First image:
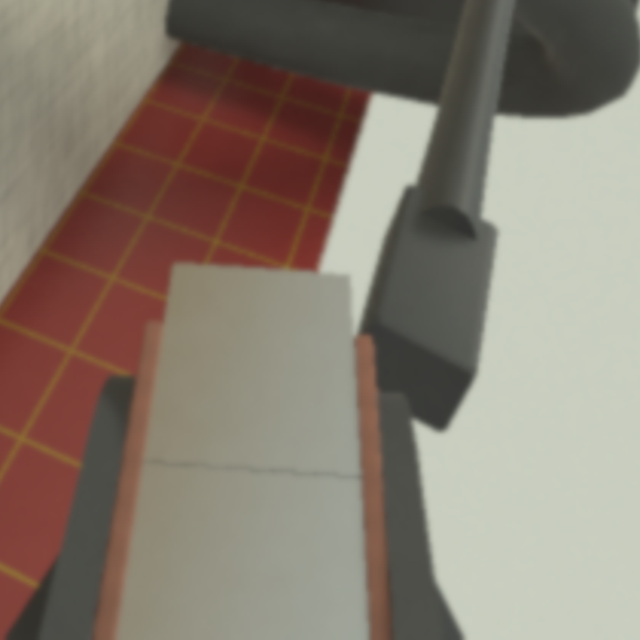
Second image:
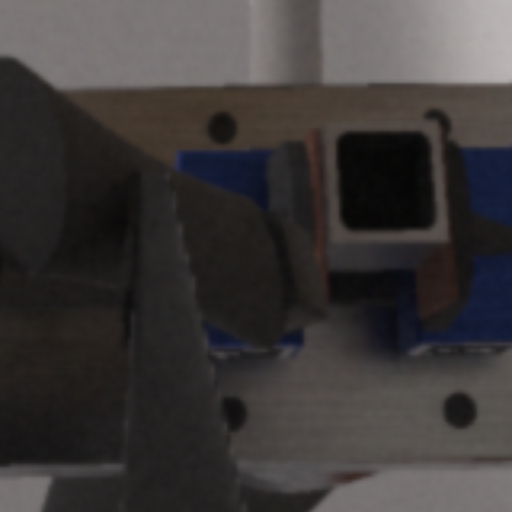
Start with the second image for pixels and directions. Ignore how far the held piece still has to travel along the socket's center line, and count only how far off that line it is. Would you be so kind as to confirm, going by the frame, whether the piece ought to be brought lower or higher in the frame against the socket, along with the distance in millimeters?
Higher, 12.9 mm
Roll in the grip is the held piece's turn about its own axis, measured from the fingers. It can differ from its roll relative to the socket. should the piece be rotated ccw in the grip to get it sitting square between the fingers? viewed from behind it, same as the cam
no
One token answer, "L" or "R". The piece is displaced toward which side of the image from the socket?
L
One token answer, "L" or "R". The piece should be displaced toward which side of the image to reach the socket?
R
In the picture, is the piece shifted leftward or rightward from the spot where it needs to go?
It's shifted leftward.
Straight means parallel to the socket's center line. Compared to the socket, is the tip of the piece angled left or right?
Right.
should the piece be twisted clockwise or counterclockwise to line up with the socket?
clockwise
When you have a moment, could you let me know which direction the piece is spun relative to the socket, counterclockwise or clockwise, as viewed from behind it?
Counterclockwise
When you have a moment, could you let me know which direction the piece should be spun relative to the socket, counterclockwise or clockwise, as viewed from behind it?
Clockwise
